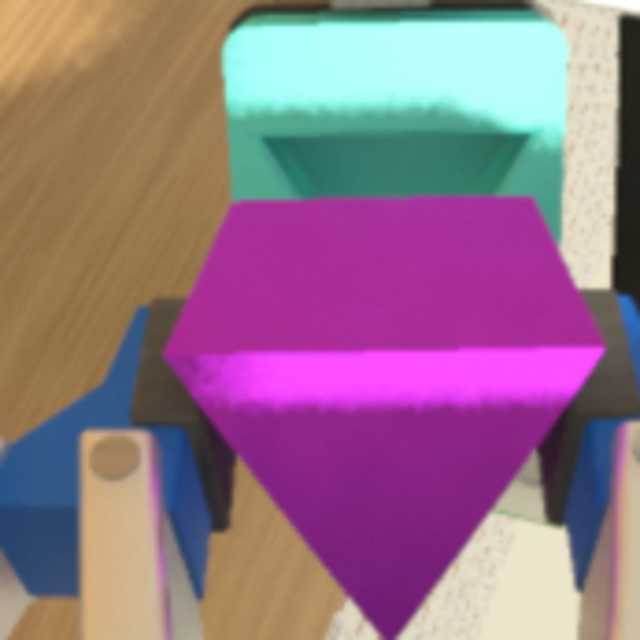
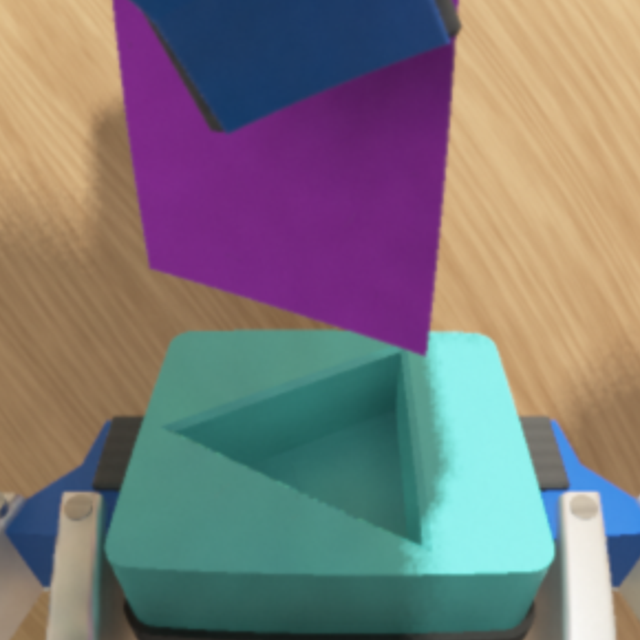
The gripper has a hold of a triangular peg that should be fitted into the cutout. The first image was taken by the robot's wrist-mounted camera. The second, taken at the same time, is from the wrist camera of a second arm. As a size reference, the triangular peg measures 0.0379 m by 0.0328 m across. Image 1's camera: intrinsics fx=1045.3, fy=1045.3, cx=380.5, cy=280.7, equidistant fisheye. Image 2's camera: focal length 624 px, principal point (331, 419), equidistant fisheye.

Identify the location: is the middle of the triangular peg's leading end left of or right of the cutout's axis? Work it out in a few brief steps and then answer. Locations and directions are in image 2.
Leading end at (321, 265), cutout at (330, 428)
Gap along the axis ≈ 25.4 mm
Pushed straight in, it lands at (322, 417)
Its miss has a component of 8.1 px left
Scale that way ≈ 6.8 px/mm
Offset = 8.1 / 6.8 = 1.2 mm
So: Left
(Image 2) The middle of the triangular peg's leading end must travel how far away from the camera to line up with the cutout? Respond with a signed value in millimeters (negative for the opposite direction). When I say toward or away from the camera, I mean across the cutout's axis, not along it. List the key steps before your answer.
Image 2: leading end at (321, 265), cutout at (330, 428)
Image 1: leading end at (384, 278), cutout at (398, 211)
Let g be the gap along the axis, d the offset away from image 2's camera, and s the offset to the right in image 2
s ≈ -1.2 mm
In image 2 it looks 20.1 mm out along the axis: 0.73 g + 0.69 d + 0.01 s = 20.1
In image 1 it looks -2.4 mm across the axis (right is positive): -1.0 d + 0.03 s = -2.4
Solving: g = 25.3 mm, d = 2.4 mm
So: -2.4
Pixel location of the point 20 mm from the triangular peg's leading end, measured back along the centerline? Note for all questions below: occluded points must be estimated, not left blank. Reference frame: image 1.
(384, 343)
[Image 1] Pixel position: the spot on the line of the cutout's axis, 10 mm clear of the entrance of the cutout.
(399, 232)
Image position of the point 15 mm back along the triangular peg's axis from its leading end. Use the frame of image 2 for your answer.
(320, 149)
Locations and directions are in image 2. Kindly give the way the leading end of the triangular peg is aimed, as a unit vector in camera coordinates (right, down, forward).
[0.00, 0.74, 0.67]
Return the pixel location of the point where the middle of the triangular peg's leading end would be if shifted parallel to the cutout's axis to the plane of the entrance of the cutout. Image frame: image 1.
(382, 219)
